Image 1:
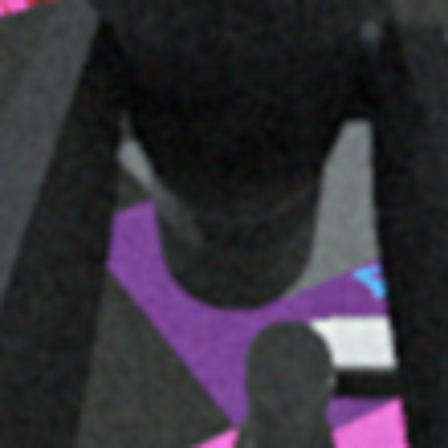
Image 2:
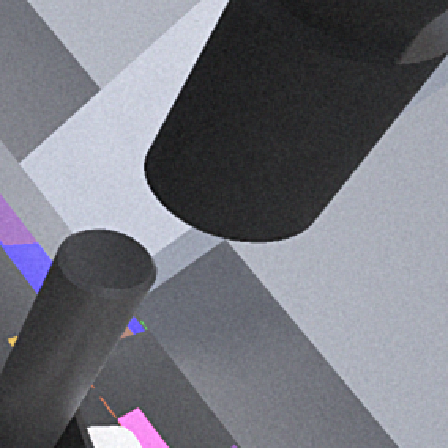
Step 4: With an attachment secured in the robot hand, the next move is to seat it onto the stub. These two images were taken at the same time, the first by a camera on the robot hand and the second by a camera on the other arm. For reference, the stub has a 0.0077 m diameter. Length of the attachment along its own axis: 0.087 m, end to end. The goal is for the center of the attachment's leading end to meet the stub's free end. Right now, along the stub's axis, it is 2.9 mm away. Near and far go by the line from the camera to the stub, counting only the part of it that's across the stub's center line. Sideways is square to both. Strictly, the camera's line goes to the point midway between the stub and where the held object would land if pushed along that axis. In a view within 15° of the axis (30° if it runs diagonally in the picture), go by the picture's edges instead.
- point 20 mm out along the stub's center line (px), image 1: (293, 295)
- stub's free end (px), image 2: (109, 258)
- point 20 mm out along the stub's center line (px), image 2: (234, 23)
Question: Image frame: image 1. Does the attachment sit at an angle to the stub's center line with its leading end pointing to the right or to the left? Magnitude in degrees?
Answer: 1° left
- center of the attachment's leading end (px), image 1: (236, 235)
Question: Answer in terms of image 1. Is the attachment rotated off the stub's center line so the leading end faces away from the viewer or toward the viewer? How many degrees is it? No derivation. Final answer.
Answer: 0°
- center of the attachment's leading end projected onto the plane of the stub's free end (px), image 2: (212, 211)
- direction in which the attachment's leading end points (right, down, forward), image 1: [-0.03, 0.52, 0.85]
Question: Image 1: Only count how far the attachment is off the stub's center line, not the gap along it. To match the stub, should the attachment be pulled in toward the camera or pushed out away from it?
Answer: Pulled in
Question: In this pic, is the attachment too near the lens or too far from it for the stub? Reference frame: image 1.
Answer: Too far
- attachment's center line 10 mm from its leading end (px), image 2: (301, 74)
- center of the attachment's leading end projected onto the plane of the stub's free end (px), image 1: (237, 245)
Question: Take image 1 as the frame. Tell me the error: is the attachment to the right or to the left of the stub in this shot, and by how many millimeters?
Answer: To the left, 4.3 millimeters
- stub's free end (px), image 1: (289, 363)
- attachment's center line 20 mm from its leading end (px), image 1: (237, 145)
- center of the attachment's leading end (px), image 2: (229, 184)
